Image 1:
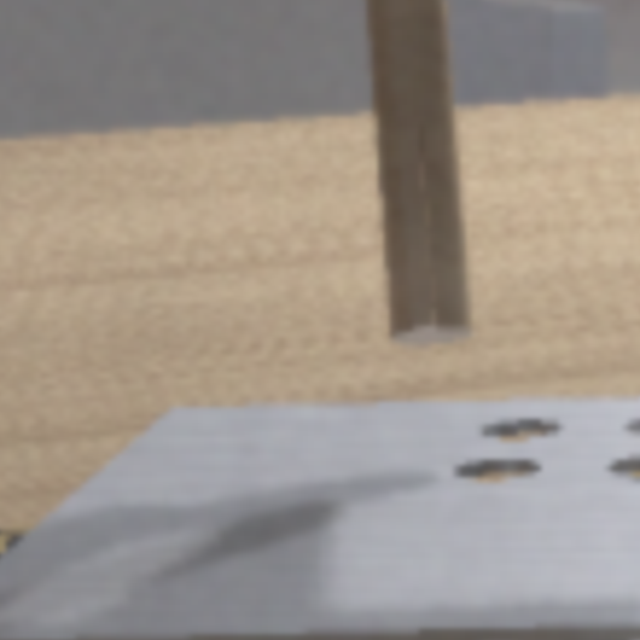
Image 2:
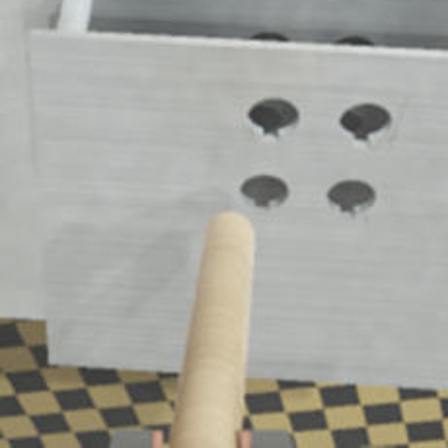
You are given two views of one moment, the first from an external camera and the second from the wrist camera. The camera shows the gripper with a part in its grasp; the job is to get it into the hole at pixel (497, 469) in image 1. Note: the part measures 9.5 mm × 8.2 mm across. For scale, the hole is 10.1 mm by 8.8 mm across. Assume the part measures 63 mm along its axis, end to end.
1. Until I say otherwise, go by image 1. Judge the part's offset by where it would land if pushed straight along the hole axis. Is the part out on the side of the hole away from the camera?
Yes
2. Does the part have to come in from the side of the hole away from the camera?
Yes
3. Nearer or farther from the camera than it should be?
farther
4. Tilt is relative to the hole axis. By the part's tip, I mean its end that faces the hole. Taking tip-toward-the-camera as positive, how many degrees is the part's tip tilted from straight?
21.8 degrees
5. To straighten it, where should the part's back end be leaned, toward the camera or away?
It should be leaned toward the camera.
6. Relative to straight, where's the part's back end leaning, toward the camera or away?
It's leaning away from the camera.
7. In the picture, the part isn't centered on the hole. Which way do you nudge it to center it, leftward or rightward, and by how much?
Rightward, 6 mm
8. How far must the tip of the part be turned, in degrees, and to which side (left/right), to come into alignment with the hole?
2.2 degrees, left
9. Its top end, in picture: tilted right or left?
left
